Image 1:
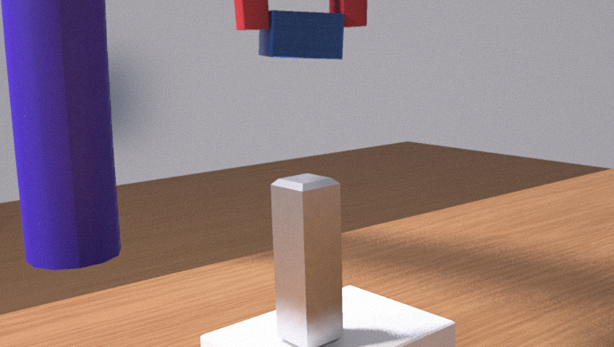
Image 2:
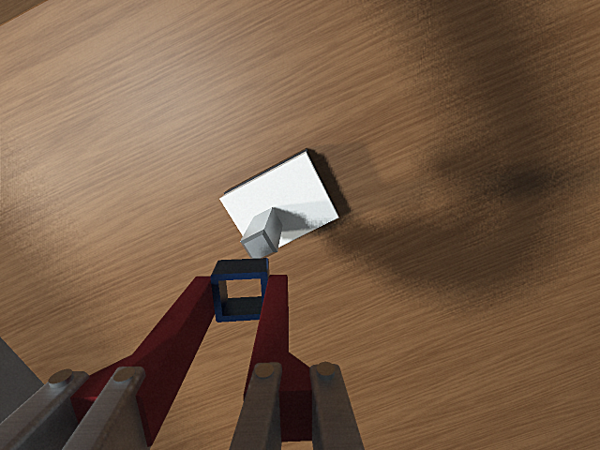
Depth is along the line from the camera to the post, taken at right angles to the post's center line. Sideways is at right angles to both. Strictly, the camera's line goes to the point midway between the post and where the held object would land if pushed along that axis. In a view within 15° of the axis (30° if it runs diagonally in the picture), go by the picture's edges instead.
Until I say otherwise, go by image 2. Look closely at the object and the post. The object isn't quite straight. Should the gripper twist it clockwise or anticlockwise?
anticlockwise
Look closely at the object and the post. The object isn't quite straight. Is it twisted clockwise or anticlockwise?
clockwise
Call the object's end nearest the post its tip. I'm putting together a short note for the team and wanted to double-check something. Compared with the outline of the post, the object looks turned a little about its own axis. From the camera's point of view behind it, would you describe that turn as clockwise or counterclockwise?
Clockwise
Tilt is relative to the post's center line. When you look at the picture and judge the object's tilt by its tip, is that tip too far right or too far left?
The tip is too far left.
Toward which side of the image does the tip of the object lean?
Left
